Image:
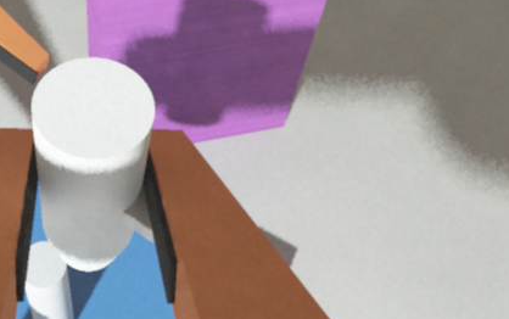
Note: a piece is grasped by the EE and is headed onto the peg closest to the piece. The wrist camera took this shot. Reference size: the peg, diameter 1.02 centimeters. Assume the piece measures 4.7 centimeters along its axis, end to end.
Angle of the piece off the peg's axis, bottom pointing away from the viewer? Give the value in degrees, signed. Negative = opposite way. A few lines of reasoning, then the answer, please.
Bottom at (87, 235)
30 mm back along its center line: (90, 162)
If it were straight, that would be at (82, 153)
The difference has a component of 9.5 px toward the viewer
At about 4.94 px/mm, that's 9.5 / 4.94 = 1.9 mm
Its tail end leans asin(1.9 / 30) = 4° that way, so its bottom points away from the viewer
Final answer: +4
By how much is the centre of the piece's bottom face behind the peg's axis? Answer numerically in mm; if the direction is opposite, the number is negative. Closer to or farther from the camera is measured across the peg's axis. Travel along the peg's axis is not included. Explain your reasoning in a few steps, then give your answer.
Bottom at (87, 235), peg at (43, 264)
Gap along the axis ≈ 8.7 mm
Pushed straight on, it lands at (89, 254)
Its miss has a component of 2.5 px away from the viewer
Scale that way ≈ 4.52 px/mm
Offset = 2.5 / 4.52 = 0.6 mm
Final answer: +0.6
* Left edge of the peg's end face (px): (20, 267)
